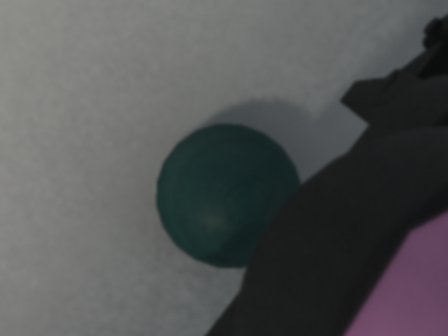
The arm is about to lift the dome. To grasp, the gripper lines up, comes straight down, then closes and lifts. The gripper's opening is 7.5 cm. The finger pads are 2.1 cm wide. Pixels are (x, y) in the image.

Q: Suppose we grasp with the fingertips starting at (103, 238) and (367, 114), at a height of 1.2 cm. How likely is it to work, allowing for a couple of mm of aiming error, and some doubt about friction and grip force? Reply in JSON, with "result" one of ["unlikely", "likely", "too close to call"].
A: {"result": "too close to call"}
